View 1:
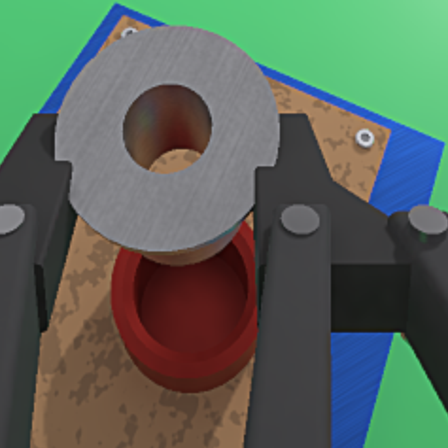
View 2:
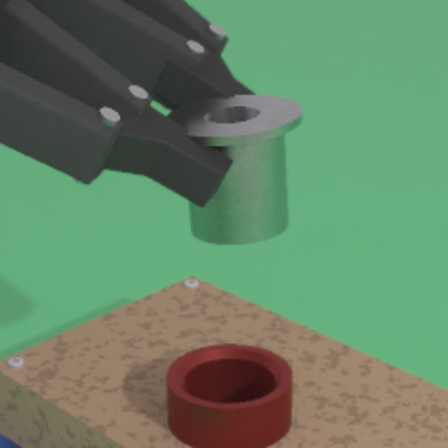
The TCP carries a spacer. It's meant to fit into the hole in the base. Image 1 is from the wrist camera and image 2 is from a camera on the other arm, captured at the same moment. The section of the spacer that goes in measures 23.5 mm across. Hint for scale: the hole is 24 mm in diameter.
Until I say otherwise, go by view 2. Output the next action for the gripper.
Swing the spacer's back end 4° right and 3° towards the camera, pivoting on its bottom. Move the spacer 3 mm left and 1 mm away from the camera. Then guide it straight in.
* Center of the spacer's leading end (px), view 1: [180, 187]
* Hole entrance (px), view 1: [190, 281]
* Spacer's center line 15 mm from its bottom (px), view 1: [174, 156]
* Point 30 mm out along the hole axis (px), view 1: [184, 230]
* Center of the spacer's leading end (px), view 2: [239, 226]
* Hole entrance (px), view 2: [229, 374]
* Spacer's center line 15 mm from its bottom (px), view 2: [235, 165]
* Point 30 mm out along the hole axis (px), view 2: [228, 270]
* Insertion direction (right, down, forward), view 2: [0.04, 0.82, 0.57]
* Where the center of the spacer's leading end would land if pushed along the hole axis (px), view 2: [239, 376]
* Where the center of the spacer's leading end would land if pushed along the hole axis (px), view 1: [190, 266]
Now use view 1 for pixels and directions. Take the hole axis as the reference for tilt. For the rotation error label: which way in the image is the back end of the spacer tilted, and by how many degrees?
Left, 2°
